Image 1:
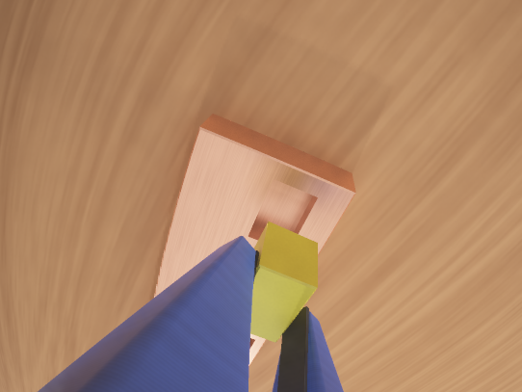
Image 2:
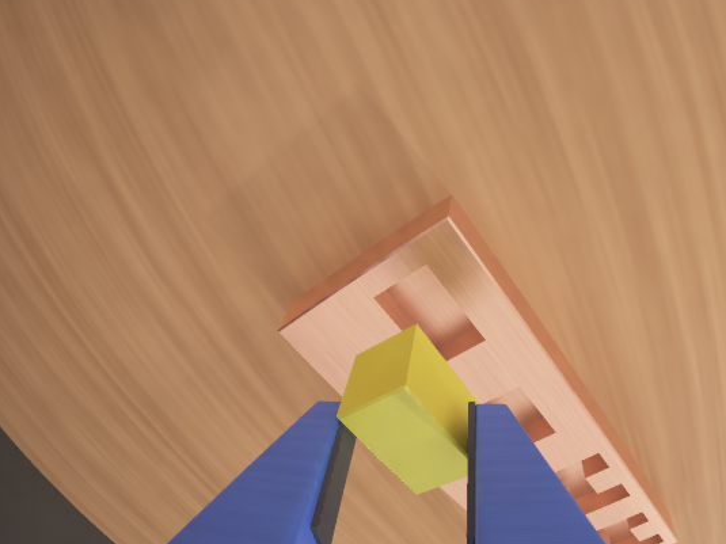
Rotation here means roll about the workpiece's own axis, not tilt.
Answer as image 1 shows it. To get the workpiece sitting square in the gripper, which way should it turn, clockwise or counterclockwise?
clockwise
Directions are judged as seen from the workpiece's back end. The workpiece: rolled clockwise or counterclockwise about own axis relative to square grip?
counterclockwise
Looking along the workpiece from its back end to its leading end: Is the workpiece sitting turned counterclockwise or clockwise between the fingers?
counterclockwise
